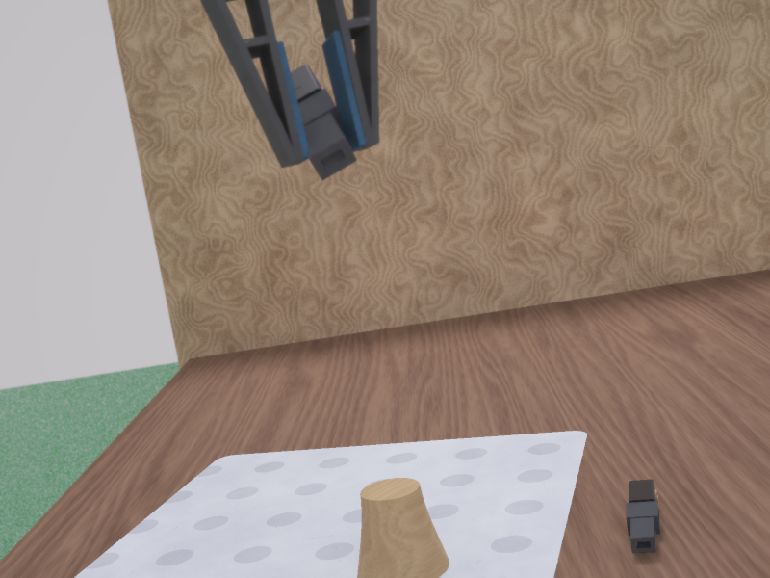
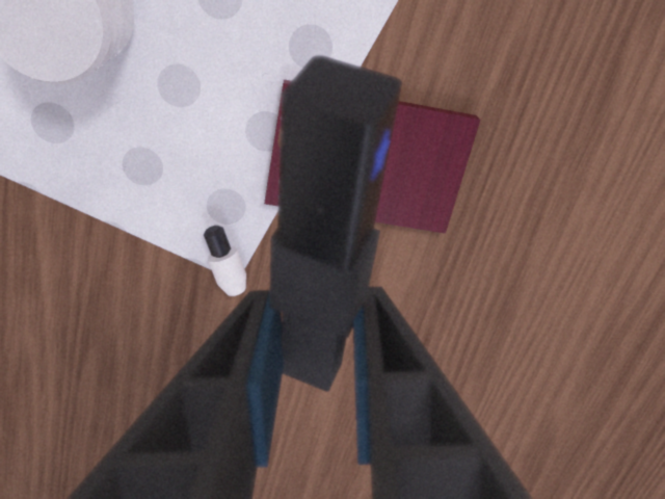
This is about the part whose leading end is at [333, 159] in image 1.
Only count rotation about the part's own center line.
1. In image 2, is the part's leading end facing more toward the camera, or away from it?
away

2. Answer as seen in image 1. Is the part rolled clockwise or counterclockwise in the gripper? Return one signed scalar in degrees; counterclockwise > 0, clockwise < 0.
22

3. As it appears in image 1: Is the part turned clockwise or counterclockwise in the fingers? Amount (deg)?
counterclockwise, 22°

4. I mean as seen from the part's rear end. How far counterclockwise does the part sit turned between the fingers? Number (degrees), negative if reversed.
-22
